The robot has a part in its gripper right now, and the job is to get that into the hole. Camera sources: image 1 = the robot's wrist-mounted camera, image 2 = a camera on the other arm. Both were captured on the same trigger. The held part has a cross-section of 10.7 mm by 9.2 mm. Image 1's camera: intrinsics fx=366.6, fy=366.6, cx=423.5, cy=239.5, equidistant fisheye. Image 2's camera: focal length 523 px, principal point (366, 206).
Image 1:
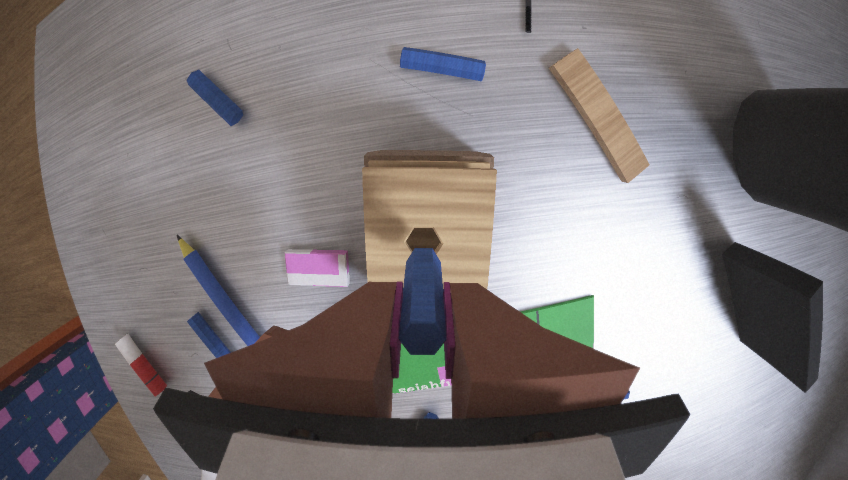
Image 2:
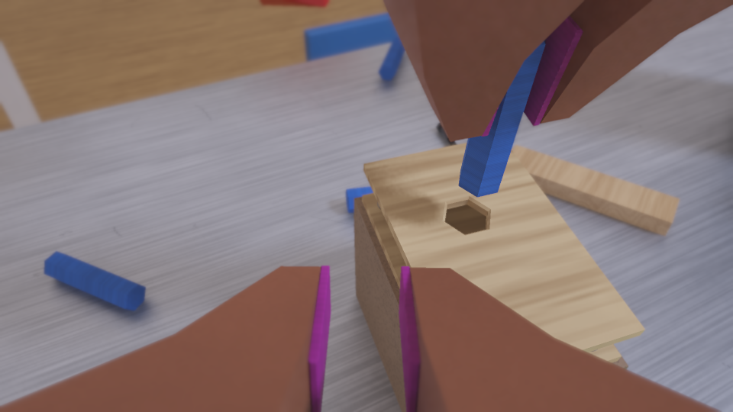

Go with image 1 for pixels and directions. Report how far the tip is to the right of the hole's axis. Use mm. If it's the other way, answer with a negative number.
0.2
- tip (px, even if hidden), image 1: (423, 261)
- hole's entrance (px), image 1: (423, 243)
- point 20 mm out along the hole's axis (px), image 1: (422, 269)
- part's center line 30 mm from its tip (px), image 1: (422, 314)
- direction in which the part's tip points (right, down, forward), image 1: [0.00, -0.37, 0.93]
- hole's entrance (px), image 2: (467, 215)
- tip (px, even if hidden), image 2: (478, 182)
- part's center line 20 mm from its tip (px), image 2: (496, 116)
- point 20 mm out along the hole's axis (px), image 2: (482, 158)
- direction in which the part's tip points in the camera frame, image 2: [-0.03, 0.66, 0.75]
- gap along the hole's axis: 12.7 mm
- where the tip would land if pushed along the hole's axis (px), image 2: (468, 216)
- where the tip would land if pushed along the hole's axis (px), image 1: (423, 245)
